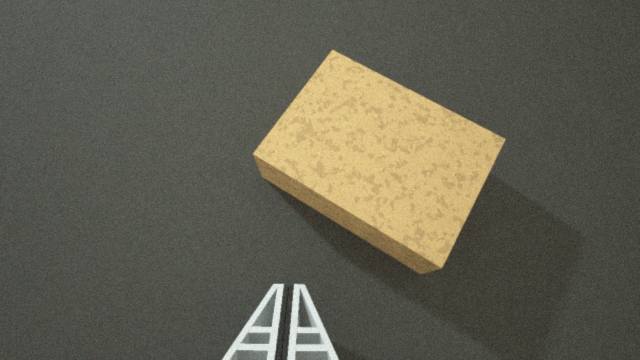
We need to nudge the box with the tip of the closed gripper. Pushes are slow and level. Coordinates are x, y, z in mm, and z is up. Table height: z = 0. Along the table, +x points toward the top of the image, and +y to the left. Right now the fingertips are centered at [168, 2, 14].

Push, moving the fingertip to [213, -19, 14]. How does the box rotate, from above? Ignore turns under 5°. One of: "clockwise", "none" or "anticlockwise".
clockwise

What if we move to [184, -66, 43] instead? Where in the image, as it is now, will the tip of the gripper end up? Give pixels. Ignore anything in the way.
[494, 241]
